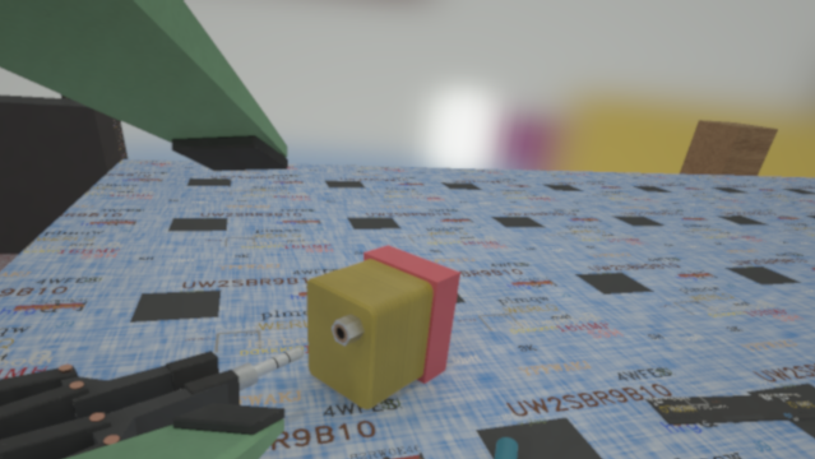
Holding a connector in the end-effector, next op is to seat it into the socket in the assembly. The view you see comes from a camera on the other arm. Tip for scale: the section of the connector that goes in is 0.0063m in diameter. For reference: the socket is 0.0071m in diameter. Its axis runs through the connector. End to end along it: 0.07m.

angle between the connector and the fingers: 5 degrees
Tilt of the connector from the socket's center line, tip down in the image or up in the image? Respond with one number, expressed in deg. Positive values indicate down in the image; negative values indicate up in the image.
1
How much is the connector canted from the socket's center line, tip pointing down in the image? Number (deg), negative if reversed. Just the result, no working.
1
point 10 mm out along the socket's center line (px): (326, 339)
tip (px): (300, 351)
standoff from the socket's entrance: 1.6 cm
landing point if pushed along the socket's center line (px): (323, 341)
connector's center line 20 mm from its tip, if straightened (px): (269, 366)
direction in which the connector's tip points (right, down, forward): [0.66, -0.33, 0.68]
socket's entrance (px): (340, 333)
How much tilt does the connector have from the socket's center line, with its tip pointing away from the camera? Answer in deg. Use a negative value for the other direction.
0
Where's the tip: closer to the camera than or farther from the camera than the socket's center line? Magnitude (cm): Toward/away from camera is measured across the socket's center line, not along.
1.8 cm farther
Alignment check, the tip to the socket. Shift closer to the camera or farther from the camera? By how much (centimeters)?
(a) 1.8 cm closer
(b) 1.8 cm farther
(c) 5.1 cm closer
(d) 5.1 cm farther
a
